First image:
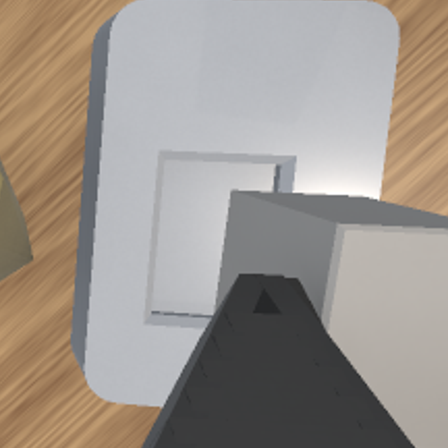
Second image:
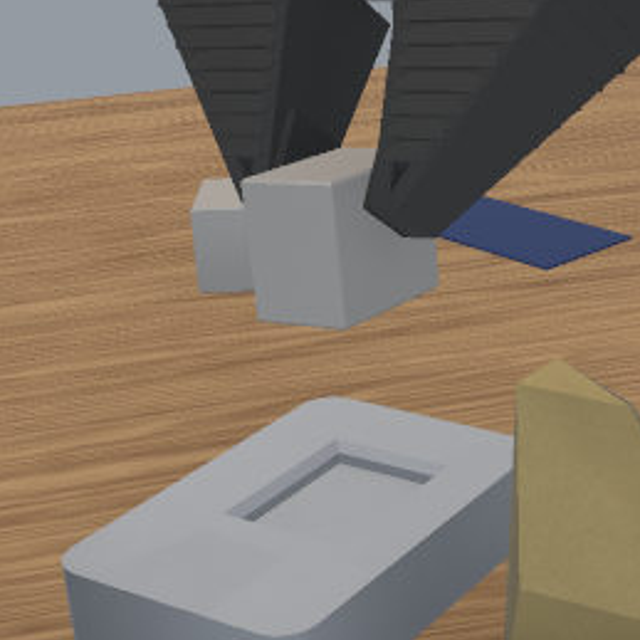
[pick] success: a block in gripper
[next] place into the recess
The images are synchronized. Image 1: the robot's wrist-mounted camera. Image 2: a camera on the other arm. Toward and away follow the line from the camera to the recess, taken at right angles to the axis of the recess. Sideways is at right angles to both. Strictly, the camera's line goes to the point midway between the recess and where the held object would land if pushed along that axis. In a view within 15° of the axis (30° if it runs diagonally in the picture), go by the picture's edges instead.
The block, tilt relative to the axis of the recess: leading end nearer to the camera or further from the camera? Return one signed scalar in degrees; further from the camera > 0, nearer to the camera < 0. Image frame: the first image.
-6

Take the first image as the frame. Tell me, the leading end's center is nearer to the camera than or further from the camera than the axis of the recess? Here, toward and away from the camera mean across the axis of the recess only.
Nearer

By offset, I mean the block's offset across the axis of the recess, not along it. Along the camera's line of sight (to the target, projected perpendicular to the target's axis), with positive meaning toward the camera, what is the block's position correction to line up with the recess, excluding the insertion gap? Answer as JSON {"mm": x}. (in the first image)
{"mm": -4}

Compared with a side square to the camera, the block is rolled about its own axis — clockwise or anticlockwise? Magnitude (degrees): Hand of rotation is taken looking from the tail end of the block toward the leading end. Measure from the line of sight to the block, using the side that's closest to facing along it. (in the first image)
Anticlockwise, 25 degrees

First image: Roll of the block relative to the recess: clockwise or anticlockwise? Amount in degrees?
Clockwise, 1 degree
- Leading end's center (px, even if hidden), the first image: (279,288)
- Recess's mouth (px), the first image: (217,242)
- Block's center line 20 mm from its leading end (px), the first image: (375,339)
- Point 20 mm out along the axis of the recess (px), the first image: (261,262)
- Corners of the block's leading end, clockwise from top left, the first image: (232,193), (355,199), (324,379), (207,372)
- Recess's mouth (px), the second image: (338,489)
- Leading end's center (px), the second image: (350,304)
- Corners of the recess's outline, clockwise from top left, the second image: (237,511), (338,444), (434,467), (337,540)
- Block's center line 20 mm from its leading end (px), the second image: (339,191)
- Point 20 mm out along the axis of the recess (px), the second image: (332,392)
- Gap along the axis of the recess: 37 mm
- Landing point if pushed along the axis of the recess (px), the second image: (361,493)
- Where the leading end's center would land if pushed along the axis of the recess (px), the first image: (193,244)

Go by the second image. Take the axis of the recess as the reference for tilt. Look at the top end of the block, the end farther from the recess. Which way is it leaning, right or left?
Left

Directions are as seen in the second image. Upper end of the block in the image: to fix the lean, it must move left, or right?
right
